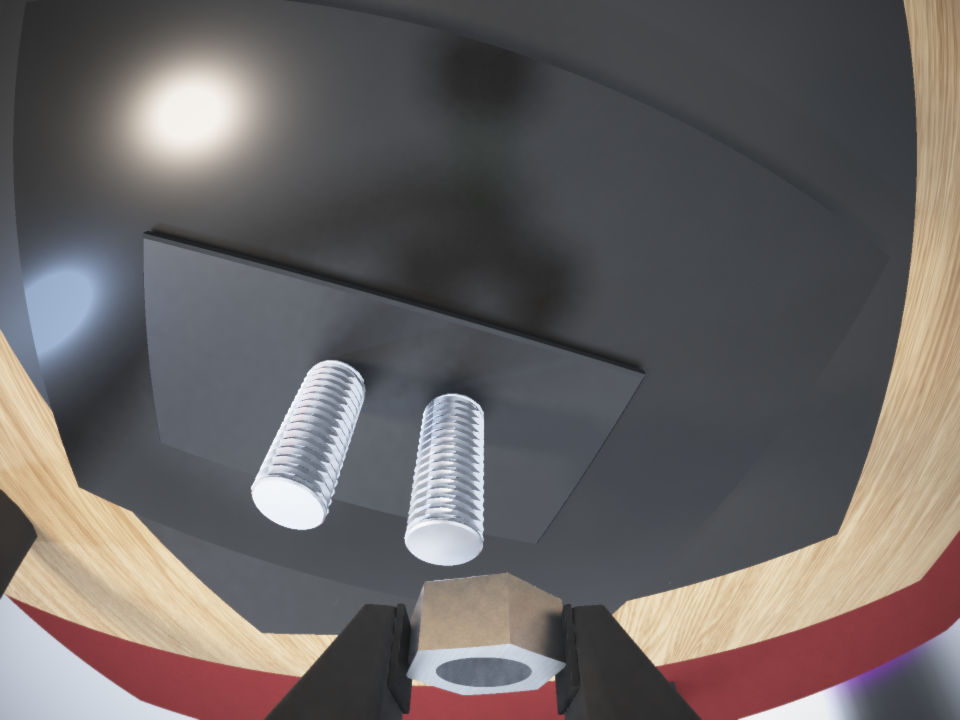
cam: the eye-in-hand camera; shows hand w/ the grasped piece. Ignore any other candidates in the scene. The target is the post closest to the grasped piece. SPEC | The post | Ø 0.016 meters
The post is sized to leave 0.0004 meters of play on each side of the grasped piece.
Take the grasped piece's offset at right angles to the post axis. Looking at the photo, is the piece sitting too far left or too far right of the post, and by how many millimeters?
Too far right, 8.3 mm
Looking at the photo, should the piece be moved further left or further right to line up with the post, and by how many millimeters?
Further left, 8.3 mm
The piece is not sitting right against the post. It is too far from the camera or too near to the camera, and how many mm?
Too far from the camera, by 5.7 mm.
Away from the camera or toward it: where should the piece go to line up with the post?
Toward it
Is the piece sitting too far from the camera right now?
Yes
